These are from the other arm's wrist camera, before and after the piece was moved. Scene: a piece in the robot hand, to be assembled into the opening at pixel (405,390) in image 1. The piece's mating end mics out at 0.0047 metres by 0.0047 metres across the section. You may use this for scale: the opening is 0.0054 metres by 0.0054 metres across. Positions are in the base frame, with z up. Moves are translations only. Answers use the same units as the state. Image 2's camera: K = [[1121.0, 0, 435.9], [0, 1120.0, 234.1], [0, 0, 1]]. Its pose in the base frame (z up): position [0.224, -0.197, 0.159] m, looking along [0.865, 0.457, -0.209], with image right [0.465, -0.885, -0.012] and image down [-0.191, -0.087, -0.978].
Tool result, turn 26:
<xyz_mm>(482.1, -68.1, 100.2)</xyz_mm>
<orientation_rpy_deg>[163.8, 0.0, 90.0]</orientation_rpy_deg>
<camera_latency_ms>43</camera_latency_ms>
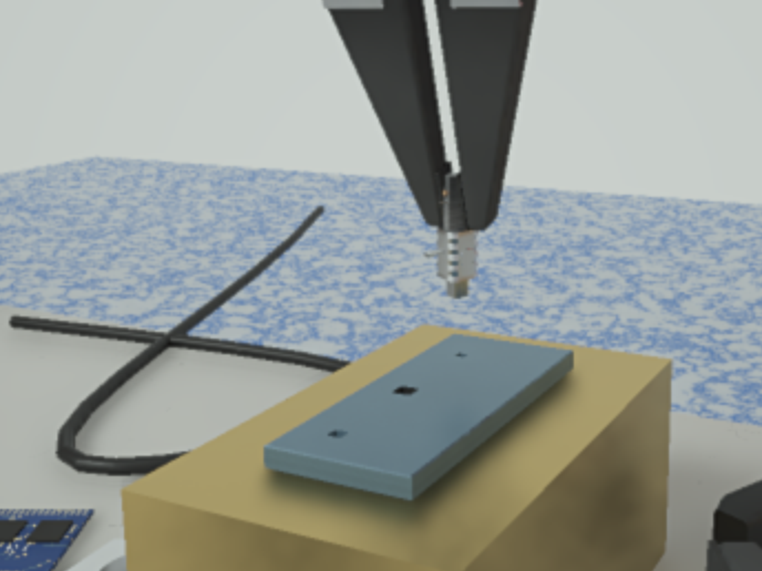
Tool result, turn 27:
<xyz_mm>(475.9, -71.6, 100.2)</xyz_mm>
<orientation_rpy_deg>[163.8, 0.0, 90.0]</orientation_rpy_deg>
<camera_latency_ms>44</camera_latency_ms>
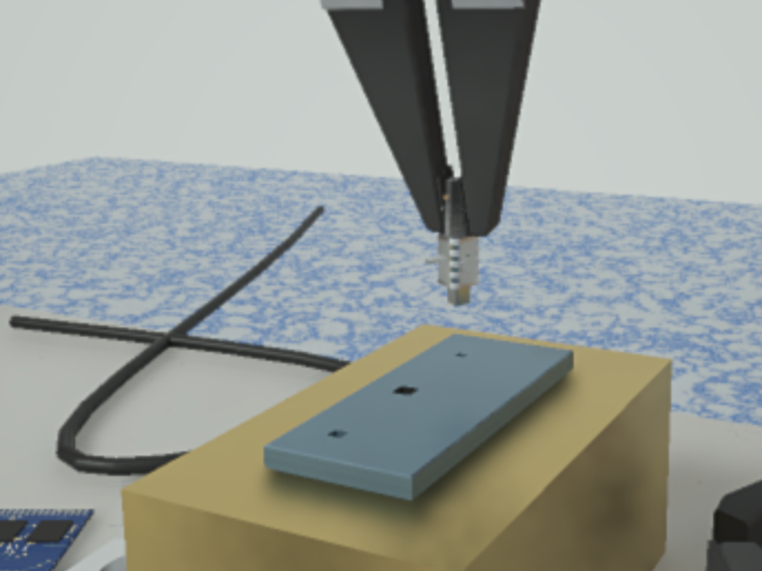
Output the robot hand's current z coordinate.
100.2 mm

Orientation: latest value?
[163.8, 0.0, 90.0]

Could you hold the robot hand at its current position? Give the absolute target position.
(475.9, -71.6, 100.2)

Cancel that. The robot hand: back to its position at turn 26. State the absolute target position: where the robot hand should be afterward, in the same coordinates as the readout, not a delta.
(482.1, -68.1, 100.2)
